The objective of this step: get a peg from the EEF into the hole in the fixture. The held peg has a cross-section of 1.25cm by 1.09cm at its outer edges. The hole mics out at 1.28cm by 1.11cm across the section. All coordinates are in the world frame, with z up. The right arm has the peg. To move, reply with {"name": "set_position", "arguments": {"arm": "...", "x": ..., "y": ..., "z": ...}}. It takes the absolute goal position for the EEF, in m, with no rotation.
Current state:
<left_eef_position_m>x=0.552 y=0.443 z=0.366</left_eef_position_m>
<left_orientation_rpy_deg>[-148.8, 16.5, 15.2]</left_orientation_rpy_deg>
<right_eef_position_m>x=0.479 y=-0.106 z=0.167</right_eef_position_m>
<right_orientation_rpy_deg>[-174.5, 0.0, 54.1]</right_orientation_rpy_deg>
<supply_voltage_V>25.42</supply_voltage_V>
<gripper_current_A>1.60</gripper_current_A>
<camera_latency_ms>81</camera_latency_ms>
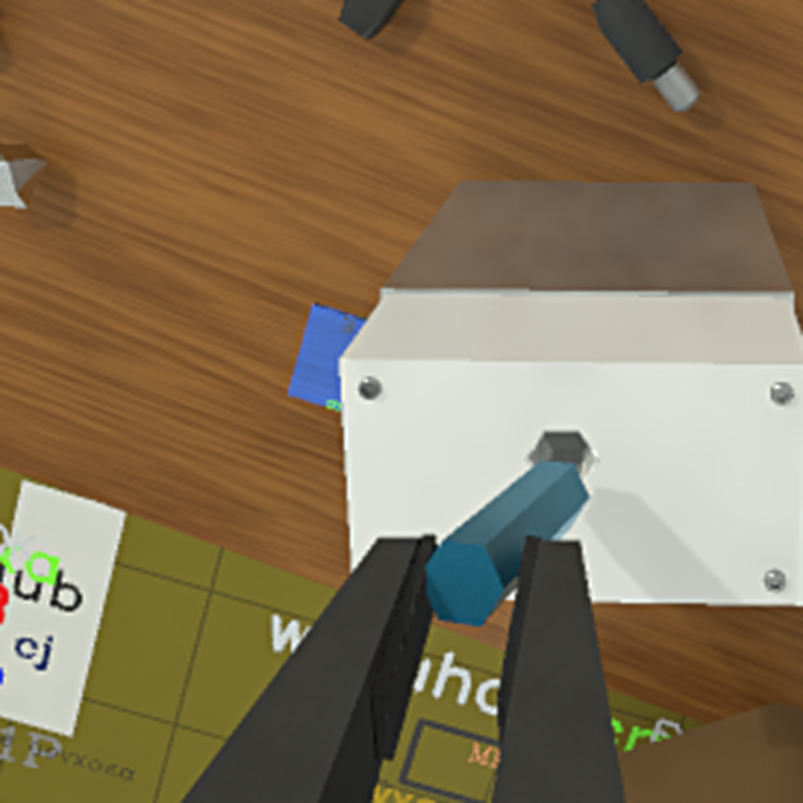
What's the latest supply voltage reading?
25.42 V
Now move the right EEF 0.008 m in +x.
{"name": "set_position", "arguments": {"arm": "right", "x": 0.487, "y": -0.106, "z": 0.167}}
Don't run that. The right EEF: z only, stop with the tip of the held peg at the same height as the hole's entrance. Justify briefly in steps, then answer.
Now at x=0.479 y=-0.106 z=0.167
Move by x=0.000 y=0.000 z=-0.011
x: 0.479 + 0.000 = 0.479
y: -0.106 + 0.000 = -0.106
z: 0.167 - 0.011 = 0.156
Answer: {"name": "set_position", "arguments": {"arm": "right", "x": 0.479, "y": -0.106, "z": 0.156}}
